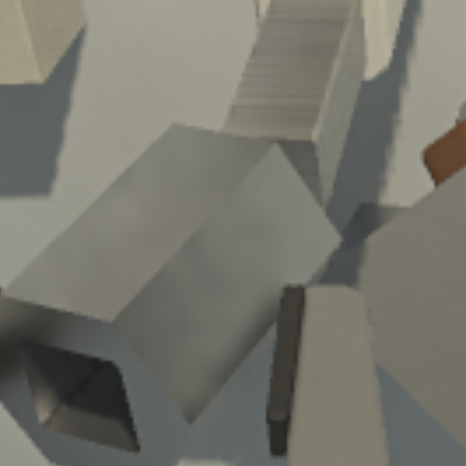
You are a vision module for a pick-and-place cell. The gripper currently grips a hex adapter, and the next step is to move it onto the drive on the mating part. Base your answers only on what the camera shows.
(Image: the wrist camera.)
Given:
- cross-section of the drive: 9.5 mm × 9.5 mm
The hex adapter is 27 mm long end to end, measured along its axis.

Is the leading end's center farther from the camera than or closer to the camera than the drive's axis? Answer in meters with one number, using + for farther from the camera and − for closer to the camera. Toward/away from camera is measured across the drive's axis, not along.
-0.0016

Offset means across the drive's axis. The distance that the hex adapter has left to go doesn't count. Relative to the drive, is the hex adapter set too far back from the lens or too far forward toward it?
Too far forward toward the lens, 1.6 mm.

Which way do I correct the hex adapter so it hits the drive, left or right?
right

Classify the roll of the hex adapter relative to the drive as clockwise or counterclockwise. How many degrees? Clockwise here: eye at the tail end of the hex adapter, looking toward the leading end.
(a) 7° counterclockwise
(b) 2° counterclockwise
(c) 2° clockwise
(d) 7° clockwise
b

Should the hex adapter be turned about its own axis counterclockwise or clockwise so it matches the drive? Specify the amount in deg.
Clockwise, 2°

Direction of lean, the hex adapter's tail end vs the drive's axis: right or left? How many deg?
Left, 17°

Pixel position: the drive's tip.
[272, 179]

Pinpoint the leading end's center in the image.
[241, 215]

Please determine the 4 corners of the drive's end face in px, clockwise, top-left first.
[216, 136], [315, 140], [325, 220], [230, 216]

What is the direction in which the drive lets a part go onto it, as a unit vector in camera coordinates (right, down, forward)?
[0.10, -0.68, 0.73]

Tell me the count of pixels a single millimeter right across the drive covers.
10.5

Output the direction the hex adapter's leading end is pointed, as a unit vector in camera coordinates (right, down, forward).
[0.40, -0.61, 0.69]

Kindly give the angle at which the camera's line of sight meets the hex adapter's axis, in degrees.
47°

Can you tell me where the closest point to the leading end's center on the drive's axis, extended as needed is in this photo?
[254, 234]

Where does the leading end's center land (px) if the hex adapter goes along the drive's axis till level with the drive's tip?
[259, 161]

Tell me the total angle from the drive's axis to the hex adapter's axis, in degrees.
18°
